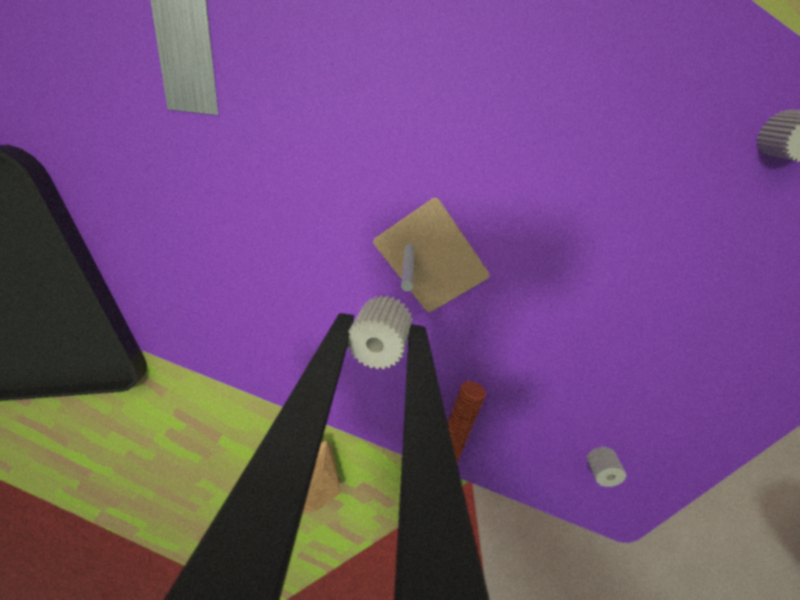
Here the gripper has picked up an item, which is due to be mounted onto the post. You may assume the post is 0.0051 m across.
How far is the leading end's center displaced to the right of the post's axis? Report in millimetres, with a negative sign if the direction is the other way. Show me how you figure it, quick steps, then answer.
Leading end at (386, 318), post at (407, 285)
Gap along the axis ≈ 31.1 mm
Pushed straight on, it lands at (391, 281)
Its miss has a component of 15.9 px to the left
Scale that way ≈ 2.32 px/mm
Offset = 15.9 / 2.32 = 6.9 mm
Answer: -6.9
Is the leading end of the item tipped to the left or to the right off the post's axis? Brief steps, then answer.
Leading end at (386, 318)
10 mm back along its center line: (379, 333)
If it were straight, that would be at (384, 334)
The difference has a component of 4.3 px to the left
At about 2.93 px/mm, that's 4.3 / 2.93 = 1.5 mm
Its tail end leans asin(1.5 / 10) = 9° that way, so its leading end points to the right
Answer: right
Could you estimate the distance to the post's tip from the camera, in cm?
17.5 cm
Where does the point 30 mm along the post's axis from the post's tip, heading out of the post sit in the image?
(404, 322)
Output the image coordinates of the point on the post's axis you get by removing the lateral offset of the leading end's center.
(404, 324)
